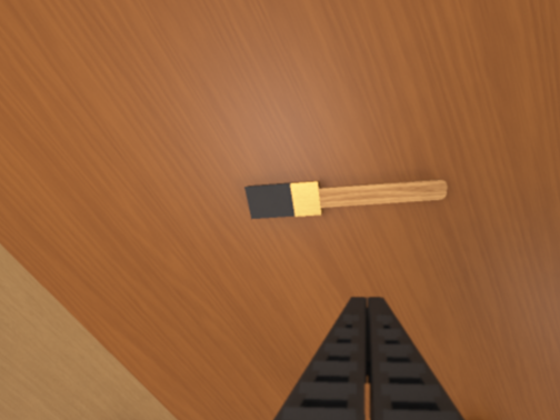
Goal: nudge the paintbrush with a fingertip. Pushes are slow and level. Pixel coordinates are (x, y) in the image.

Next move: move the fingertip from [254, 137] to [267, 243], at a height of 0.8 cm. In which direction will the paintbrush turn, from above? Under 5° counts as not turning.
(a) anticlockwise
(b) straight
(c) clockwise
a
